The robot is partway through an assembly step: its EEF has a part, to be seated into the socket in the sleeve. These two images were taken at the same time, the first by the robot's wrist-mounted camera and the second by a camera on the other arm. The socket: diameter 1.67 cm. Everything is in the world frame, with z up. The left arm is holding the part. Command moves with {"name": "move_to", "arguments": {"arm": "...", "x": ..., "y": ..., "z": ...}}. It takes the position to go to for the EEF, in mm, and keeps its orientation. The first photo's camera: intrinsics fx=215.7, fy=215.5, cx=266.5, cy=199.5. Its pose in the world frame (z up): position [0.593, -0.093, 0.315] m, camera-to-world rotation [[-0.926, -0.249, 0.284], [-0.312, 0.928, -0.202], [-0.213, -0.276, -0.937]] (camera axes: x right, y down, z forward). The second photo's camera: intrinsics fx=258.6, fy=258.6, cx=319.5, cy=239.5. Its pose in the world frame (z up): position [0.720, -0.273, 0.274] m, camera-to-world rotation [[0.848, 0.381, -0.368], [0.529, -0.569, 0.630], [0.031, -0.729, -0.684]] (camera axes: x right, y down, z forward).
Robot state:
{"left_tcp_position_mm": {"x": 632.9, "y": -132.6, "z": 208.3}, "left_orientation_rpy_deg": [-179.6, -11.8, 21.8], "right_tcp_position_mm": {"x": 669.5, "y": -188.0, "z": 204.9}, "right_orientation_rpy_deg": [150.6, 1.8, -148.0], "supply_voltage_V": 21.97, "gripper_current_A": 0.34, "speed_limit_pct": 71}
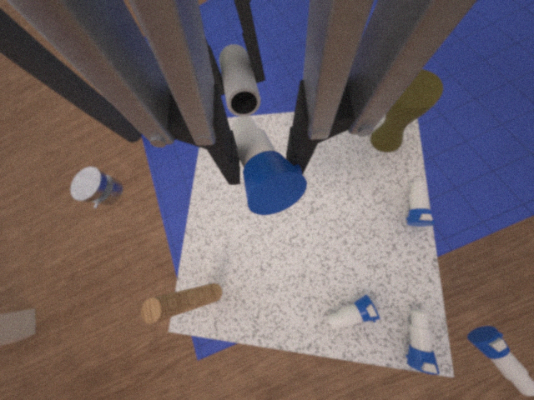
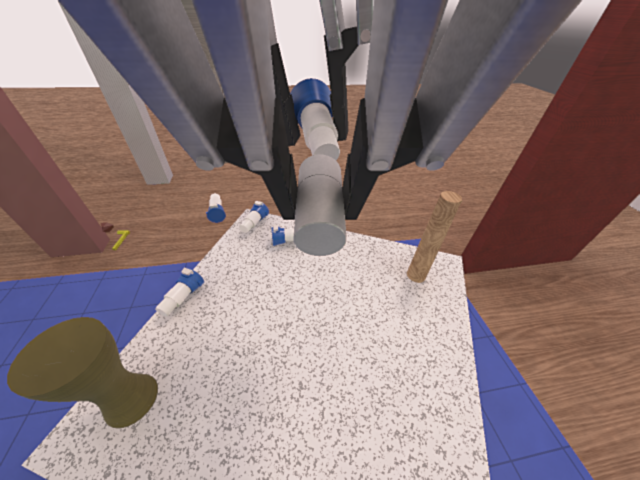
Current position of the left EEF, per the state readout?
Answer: {"x": 632.9, "y": -132.6, "z": 208.3}

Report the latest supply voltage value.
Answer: 21.97 V

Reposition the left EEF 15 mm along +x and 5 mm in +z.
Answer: {"name": "move_to", "arguments": {"arm": "left", "x": 647.9, "y": -132.6, "z": 213.3}}

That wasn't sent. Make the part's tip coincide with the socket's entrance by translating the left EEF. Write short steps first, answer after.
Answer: Now at {"x": 632.9, "y": -132.6, "z": 208.3}
Move by {"x": 6.4, "y": -17.1, "z": -1.2}
x: 632.9 + 6.4 = 639.3
y: -132.6 - 17.1 = -149.7
z: 208.3 - 1.2 = 207.1
So: {"name": "move_to", "arguments": {"arm": "left", "x": 639.3, "y": -149.7, "z": 207.1}}
